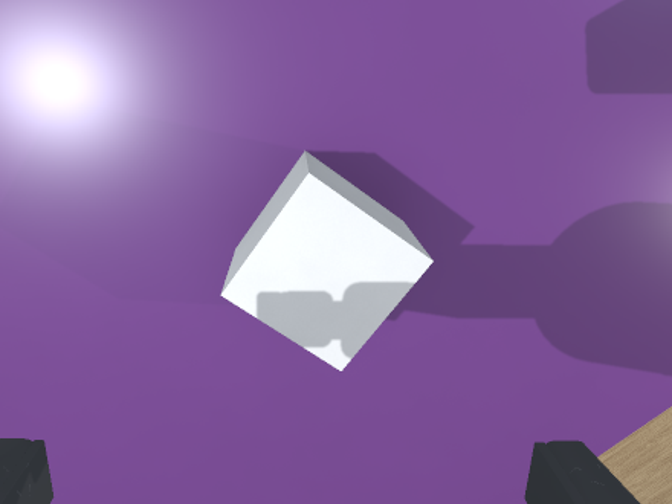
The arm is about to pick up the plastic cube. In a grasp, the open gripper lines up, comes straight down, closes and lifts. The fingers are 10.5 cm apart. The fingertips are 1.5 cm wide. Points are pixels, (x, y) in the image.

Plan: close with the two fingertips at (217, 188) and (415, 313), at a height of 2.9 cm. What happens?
It's held firmly, and lifts cleanly.
